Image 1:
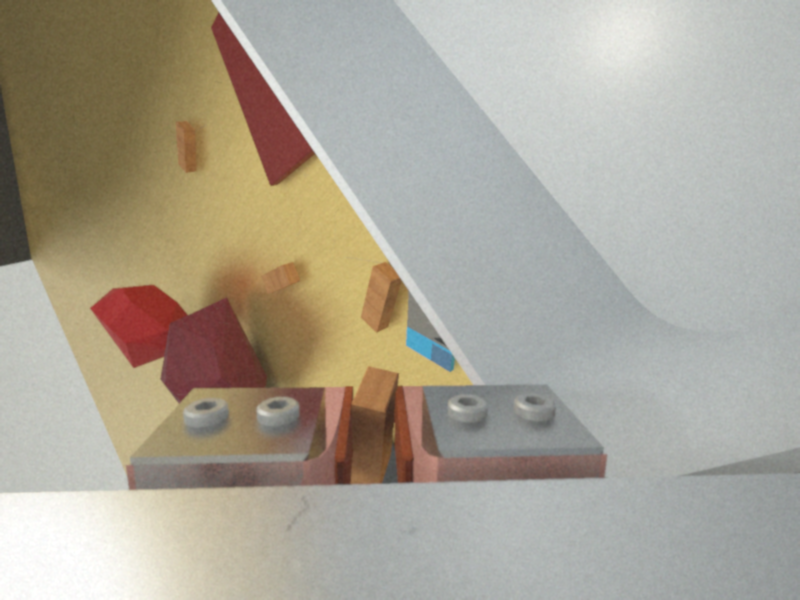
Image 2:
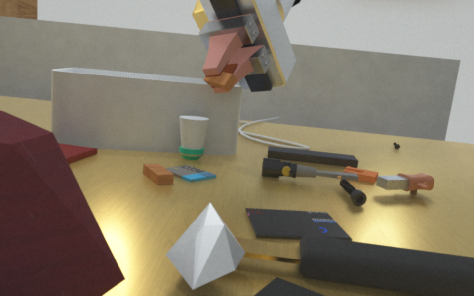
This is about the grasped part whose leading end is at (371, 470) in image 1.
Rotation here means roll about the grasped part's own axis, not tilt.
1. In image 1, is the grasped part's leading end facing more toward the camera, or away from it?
Away
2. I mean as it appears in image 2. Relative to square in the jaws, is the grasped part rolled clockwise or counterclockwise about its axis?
Counterclockwise
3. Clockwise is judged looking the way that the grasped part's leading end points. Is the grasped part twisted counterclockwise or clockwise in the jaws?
Clockwise
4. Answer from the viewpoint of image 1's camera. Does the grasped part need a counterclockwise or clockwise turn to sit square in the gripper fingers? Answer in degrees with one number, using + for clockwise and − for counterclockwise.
-17
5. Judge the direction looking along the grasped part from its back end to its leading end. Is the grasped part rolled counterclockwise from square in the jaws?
No
